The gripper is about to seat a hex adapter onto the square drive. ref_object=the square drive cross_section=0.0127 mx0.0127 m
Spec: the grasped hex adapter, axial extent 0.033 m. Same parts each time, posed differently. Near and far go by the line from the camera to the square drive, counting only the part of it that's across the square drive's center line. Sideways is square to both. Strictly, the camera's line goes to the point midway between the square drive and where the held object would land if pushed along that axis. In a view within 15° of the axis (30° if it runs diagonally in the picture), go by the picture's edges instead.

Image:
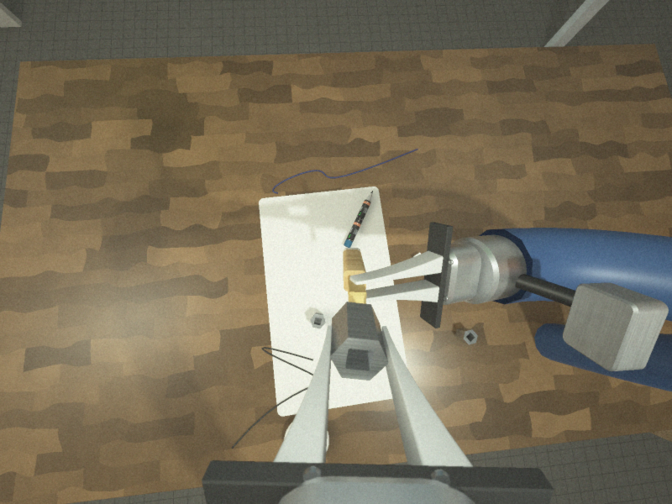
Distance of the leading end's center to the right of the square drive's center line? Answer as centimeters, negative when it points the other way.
-0.3
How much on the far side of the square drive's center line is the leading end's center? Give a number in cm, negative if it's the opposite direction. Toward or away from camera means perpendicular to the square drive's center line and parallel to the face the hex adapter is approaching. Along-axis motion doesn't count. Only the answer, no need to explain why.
0.0
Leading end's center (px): [355, 320]
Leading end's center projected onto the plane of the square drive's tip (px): [354, 302]
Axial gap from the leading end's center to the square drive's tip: 2.5 cm

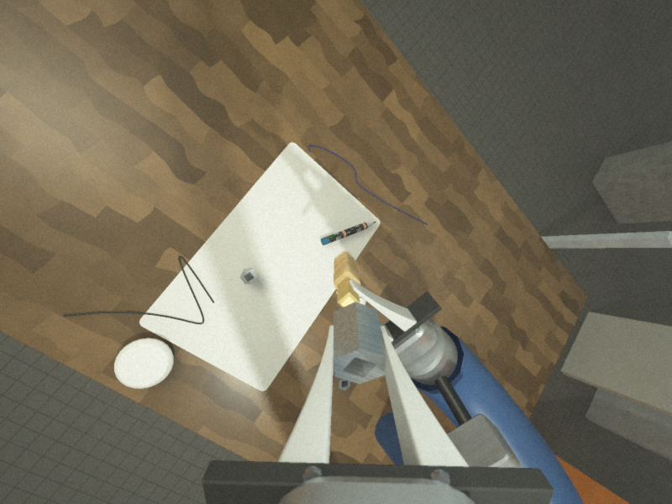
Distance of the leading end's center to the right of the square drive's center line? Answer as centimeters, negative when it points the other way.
0.3
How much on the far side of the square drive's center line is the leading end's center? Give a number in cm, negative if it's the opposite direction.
-0.5
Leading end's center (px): [355, 319]
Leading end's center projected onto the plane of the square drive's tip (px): [352, 297]
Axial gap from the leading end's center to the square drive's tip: 3.1 cm

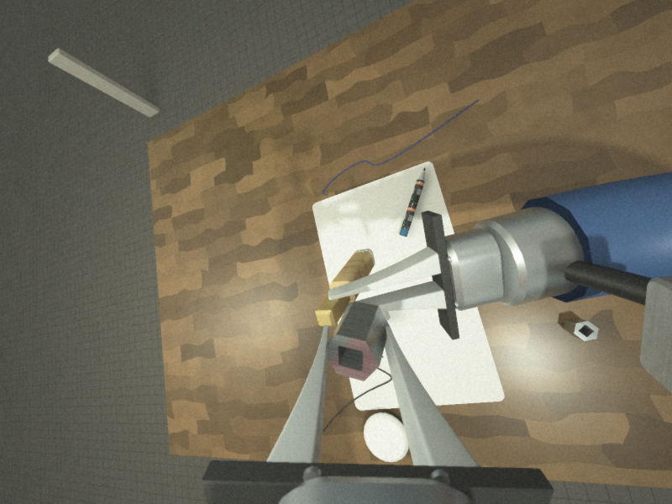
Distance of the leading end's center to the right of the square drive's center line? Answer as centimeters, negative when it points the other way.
2.3
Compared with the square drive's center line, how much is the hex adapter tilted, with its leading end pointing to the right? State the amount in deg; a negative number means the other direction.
0
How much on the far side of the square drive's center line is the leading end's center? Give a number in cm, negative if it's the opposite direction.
-1.7
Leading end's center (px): [365, 321]
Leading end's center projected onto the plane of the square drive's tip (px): [365, 320]
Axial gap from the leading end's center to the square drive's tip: 0.0 cm

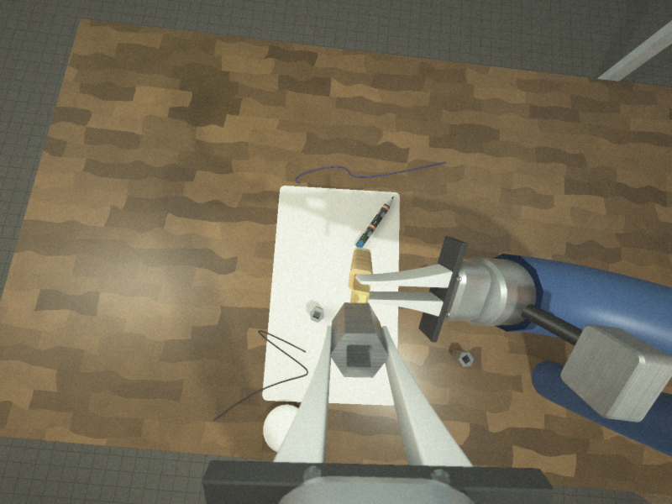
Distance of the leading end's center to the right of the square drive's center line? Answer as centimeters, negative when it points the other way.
-0.2
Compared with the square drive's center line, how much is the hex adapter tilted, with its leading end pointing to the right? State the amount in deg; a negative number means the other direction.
-5
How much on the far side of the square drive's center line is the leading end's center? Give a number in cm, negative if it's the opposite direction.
0.2
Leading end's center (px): [355, 321]
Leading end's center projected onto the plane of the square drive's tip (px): [357, 302]
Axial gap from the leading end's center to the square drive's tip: 2.6 cm

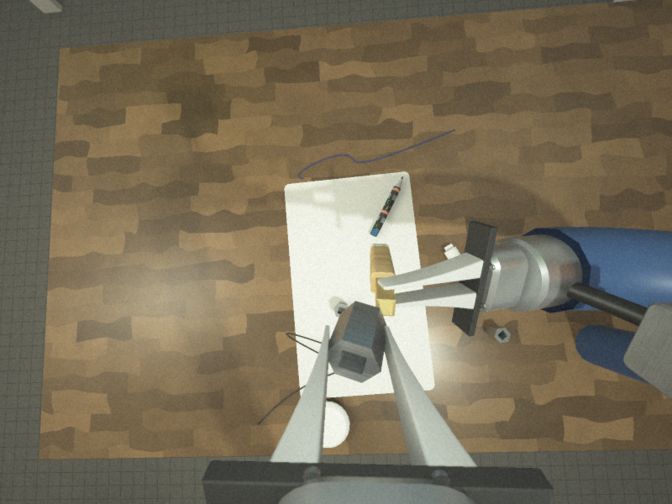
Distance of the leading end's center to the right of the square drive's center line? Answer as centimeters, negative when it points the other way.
-1.4
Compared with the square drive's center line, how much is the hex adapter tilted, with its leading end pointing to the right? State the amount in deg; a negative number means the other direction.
10
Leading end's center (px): [363, 320]
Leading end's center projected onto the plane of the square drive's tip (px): [364, 308]
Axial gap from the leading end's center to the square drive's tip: 1.4 cm

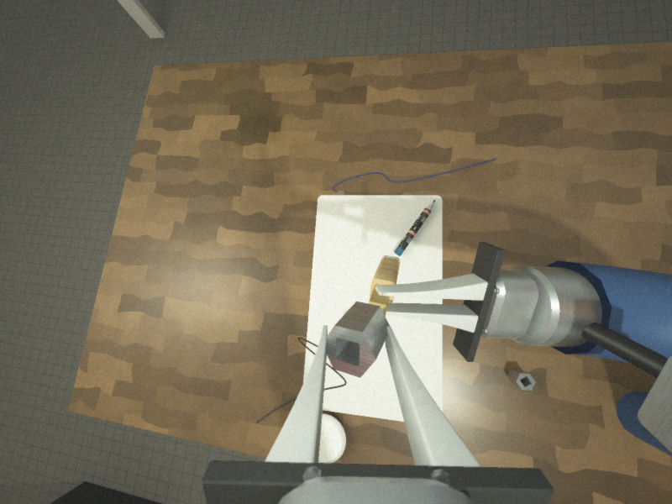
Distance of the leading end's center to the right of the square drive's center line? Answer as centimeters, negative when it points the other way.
-0.3
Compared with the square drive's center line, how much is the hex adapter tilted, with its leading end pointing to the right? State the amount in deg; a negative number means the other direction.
8
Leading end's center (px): [367, 322]
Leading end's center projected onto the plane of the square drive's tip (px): [371, 311]
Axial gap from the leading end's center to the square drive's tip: 1.6 cm

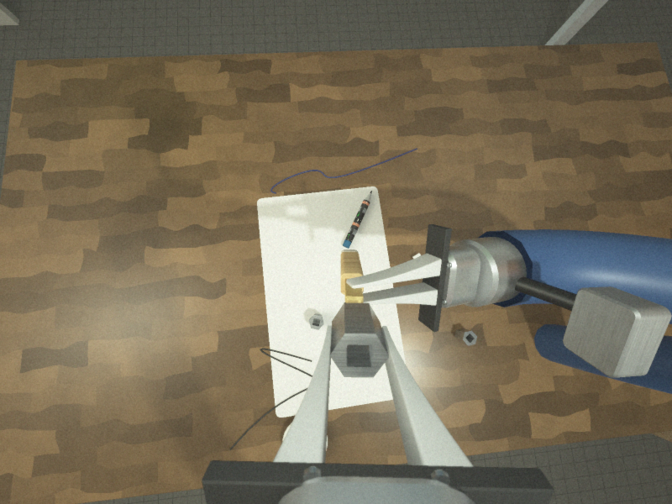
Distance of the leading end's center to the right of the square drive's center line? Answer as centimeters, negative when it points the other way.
0.0
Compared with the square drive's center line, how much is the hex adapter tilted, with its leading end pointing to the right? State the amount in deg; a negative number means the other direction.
0
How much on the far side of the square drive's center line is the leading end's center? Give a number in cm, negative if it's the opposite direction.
0.0
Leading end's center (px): [355, 321]
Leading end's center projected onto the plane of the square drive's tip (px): [354, 305]
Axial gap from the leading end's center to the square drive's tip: 2.0 cm
